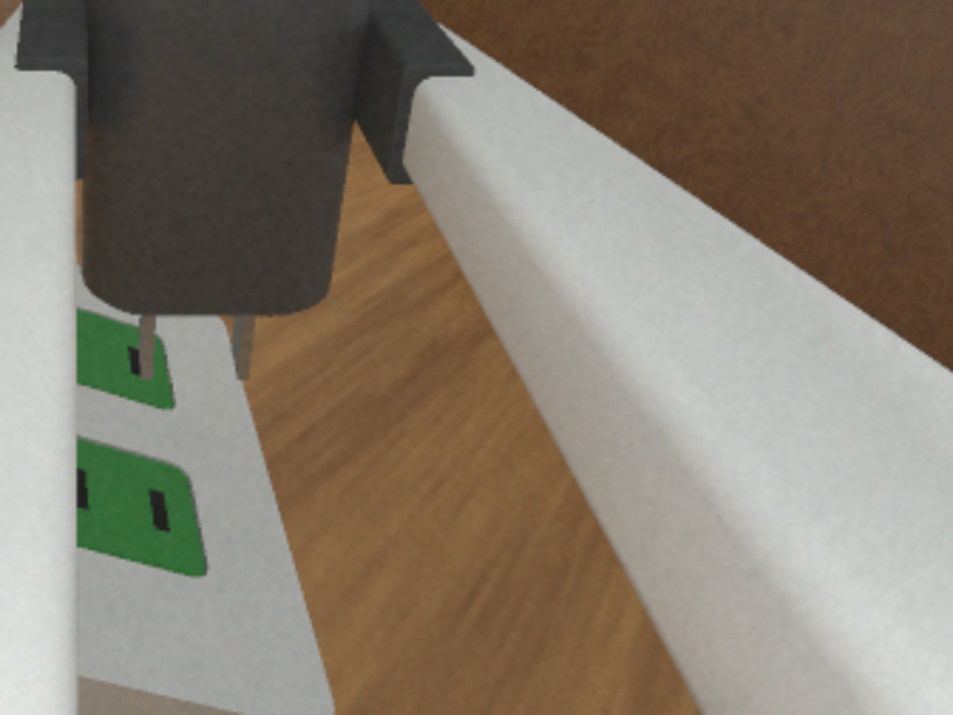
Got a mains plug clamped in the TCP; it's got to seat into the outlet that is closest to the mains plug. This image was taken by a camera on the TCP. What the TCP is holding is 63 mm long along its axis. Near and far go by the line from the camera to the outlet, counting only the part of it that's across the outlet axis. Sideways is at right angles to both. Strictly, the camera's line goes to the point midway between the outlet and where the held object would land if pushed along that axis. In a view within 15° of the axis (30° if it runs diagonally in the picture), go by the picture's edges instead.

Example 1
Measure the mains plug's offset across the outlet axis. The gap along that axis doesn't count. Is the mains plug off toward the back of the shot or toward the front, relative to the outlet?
Toward the front

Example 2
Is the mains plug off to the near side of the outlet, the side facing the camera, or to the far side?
near

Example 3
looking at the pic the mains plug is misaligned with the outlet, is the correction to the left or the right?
to the right

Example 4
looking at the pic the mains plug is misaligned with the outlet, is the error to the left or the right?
to the left

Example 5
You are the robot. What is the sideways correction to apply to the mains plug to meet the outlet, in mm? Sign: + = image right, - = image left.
+1 mm

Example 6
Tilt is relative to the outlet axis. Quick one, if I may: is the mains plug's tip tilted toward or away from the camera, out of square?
Away

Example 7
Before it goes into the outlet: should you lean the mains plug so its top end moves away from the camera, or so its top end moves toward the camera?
away

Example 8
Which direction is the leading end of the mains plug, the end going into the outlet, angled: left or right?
right
